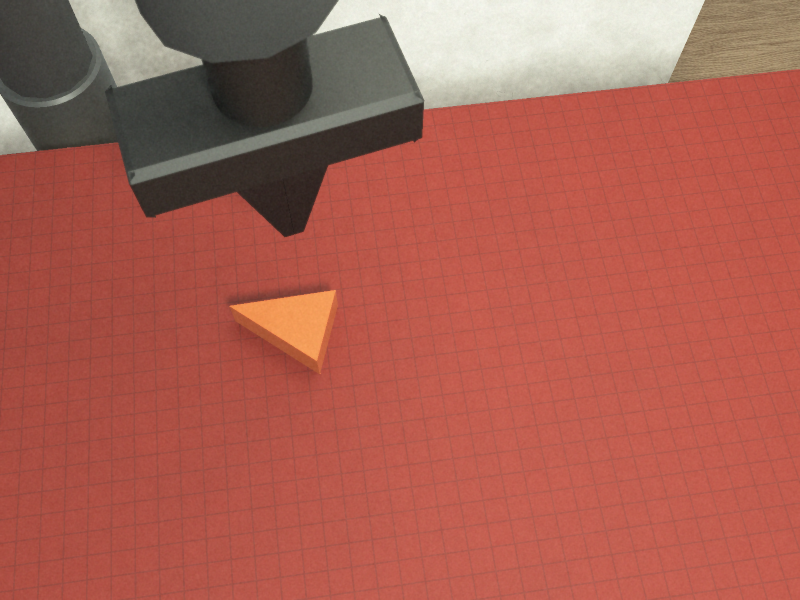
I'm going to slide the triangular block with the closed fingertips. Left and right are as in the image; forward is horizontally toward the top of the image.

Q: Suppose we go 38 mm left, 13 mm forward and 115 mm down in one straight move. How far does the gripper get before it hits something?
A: All the way
